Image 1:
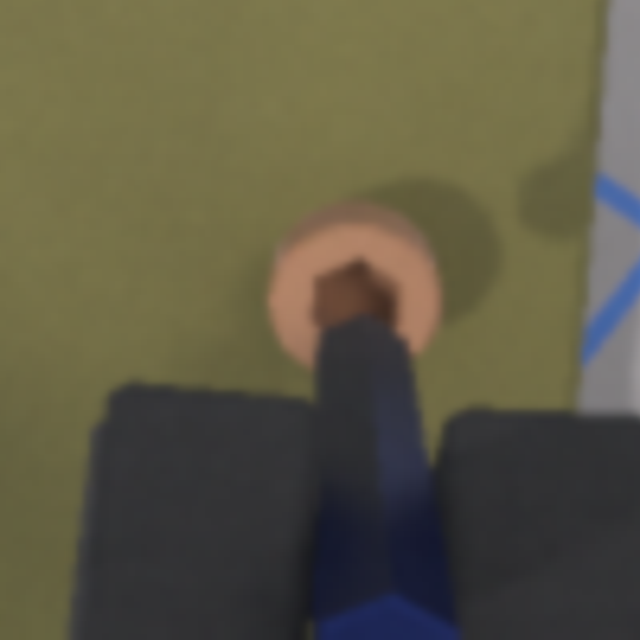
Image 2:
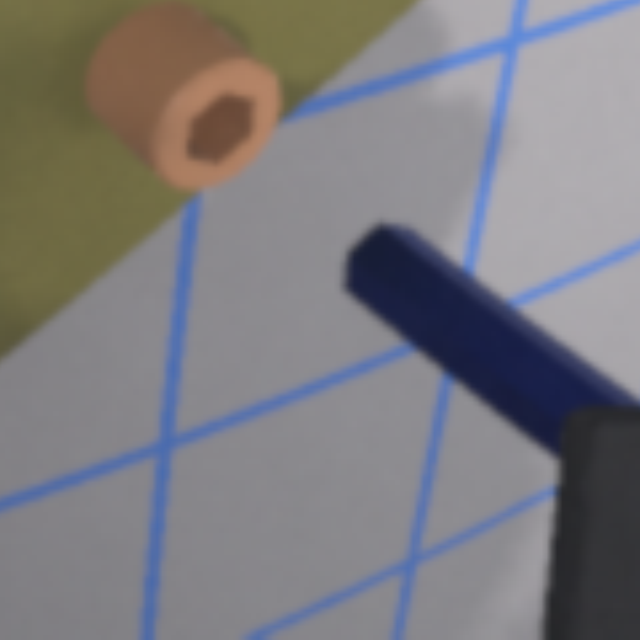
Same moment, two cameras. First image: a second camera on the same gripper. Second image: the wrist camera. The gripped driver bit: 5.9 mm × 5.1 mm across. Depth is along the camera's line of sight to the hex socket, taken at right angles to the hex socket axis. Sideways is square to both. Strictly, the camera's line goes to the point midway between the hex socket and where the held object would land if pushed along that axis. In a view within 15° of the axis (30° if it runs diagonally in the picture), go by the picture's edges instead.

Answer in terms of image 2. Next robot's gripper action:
It's lined up and straight, so slide it straight in.
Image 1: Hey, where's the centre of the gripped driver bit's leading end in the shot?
(360, 358)
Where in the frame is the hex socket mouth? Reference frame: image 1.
(356, 303)
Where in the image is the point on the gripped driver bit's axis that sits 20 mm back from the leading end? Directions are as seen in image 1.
(368, 451)
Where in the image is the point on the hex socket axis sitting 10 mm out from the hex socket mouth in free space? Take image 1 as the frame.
(359, 339)
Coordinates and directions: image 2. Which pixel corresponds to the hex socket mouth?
(220, 128)
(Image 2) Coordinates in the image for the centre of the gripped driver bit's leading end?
(372, 254)
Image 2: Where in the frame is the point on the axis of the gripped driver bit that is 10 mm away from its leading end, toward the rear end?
(484, 343)
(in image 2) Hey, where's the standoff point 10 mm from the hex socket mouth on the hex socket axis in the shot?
(317, 210)
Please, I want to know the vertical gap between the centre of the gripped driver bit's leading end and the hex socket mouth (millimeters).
15.2
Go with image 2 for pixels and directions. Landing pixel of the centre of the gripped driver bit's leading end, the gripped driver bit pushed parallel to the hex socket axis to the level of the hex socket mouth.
(222, 127)
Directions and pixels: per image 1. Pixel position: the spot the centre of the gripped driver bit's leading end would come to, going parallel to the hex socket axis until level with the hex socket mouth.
(356, 302)
